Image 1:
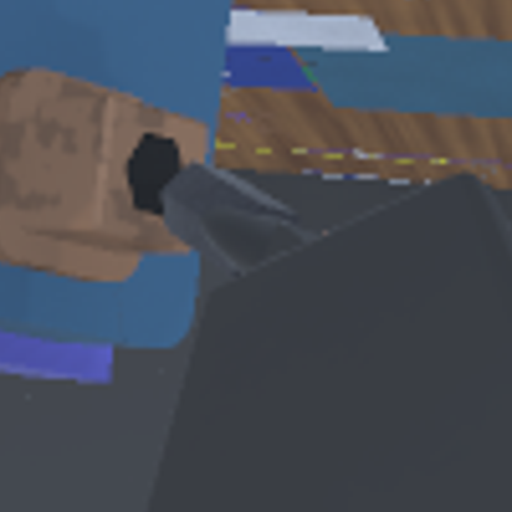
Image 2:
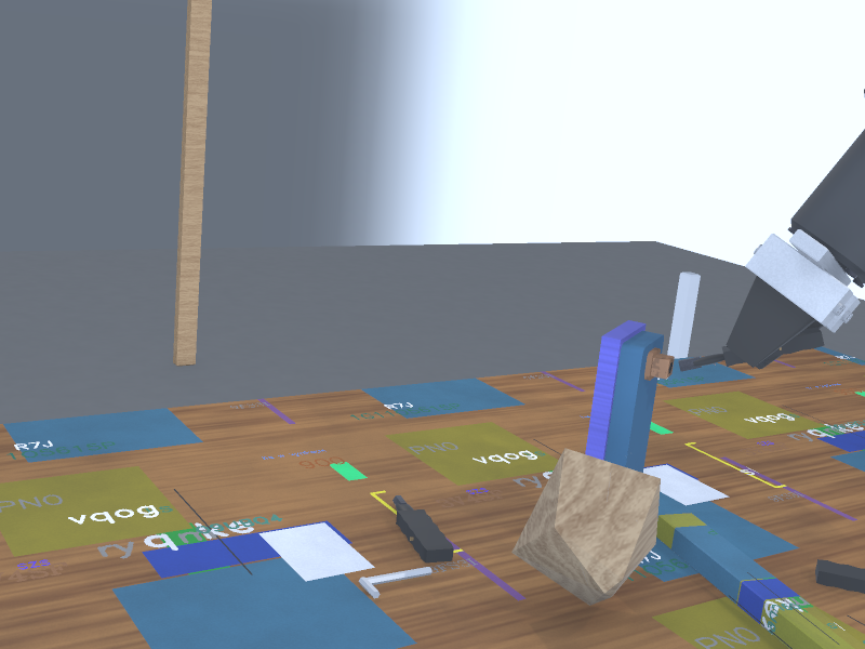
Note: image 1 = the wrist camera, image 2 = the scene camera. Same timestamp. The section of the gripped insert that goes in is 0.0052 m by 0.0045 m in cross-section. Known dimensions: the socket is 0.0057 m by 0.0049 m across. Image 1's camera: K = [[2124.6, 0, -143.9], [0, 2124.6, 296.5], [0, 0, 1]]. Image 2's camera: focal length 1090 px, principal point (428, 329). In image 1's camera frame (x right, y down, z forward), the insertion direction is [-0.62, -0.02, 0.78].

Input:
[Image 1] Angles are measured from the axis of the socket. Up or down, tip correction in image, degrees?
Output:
Down 18°
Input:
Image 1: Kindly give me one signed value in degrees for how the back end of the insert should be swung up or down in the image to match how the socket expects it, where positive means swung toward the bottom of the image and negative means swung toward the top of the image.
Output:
-18°
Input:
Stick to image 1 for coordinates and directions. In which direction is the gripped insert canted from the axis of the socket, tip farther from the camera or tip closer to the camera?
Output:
Farther
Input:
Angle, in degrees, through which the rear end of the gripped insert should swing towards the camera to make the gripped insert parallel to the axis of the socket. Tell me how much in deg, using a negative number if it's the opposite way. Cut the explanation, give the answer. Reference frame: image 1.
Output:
-20
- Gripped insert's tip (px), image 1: (195, 199)
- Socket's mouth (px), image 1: (156, 175)
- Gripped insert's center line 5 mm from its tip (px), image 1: (233, 225)
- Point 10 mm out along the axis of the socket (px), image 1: (280, 171)
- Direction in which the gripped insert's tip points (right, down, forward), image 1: [-0.31, -0.34, 0.88]
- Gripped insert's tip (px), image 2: (679, 366)
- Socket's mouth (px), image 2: (670, 367)
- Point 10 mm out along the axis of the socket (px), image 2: (693, 372)
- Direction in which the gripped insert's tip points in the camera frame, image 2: [-0.94, 0.22, 0.25]
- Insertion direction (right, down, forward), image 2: [-0.89, -0.20, 0.42]
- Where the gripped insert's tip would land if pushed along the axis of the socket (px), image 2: (671, 364)
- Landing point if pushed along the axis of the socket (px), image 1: (152, 199)
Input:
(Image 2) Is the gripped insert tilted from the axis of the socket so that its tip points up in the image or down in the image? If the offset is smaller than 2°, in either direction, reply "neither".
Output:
Down
